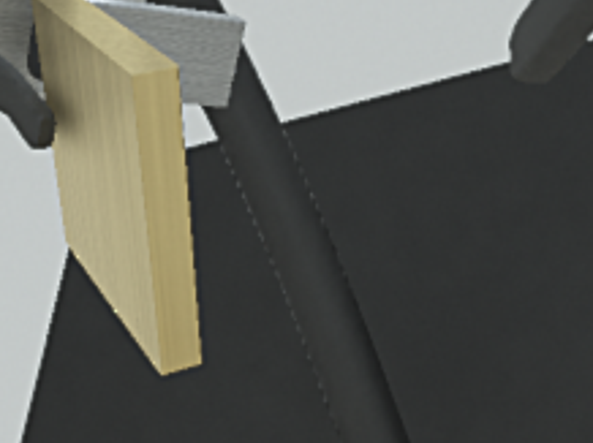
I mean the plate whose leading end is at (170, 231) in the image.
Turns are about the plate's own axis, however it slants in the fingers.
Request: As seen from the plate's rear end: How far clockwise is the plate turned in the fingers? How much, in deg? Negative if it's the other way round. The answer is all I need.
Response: 16
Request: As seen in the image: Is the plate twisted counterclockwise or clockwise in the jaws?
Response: counterclockwise
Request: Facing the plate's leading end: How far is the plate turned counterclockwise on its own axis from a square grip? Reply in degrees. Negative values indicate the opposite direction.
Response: 16
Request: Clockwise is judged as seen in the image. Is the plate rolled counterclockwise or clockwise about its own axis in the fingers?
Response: counterclockwise
